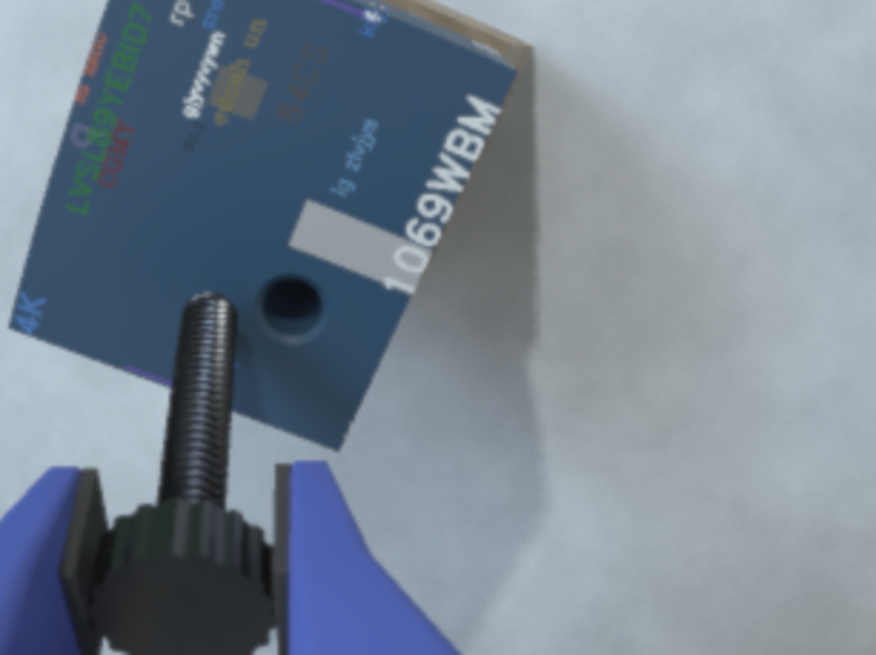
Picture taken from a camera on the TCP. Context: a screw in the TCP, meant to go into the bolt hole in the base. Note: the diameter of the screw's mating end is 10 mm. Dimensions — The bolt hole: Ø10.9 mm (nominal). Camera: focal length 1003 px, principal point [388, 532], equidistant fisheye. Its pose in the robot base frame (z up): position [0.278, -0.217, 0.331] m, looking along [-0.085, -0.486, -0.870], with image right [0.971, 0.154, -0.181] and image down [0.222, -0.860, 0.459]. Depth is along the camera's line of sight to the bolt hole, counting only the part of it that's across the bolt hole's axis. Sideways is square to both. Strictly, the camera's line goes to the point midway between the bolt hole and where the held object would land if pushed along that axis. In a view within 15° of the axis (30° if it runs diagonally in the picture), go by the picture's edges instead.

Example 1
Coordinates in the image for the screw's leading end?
[209, 314]
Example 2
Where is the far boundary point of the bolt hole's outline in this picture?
[280, 335]
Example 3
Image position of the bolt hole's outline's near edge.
[303, 283]
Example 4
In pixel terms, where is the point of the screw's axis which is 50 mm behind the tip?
[189, 522]
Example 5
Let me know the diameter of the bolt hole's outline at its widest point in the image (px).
61 px
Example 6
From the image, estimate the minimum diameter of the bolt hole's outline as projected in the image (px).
57 px
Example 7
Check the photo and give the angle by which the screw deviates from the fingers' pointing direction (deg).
3.5°
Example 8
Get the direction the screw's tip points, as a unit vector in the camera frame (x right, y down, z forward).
[-0.08, -0.72, 0.69]
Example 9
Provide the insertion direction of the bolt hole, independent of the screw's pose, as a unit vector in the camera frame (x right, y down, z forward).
[0.02, -0.53, 0.85]
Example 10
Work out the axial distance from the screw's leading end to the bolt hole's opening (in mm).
6.4 mm
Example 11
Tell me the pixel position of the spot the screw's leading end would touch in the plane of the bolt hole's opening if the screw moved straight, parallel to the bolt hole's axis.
[216, 302]
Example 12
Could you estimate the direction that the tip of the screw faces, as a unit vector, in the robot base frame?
[-0.29, 0.28, -0.91]
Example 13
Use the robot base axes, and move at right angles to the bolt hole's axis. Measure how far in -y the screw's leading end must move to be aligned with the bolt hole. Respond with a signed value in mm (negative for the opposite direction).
-0.5
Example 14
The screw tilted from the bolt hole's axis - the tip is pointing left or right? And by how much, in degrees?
Left, 10.9°
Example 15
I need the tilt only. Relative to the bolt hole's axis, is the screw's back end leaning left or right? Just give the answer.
Right
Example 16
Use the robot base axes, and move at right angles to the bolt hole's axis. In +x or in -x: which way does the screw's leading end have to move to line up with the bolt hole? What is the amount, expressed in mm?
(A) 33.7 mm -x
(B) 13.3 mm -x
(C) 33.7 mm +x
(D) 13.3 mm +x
D
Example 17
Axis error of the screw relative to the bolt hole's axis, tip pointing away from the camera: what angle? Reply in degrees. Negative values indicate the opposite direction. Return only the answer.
-11.2
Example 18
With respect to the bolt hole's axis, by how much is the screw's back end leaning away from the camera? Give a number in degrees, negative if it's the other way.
+11.2
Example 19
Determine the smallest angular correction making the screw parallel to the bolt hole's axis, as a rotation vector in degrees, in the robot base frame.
[-13, -8, 2]
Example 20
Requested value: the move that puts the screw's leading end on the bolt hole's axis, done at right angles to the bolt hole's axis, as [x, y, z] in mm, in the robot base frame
[13.3, 0.5, -2.3]
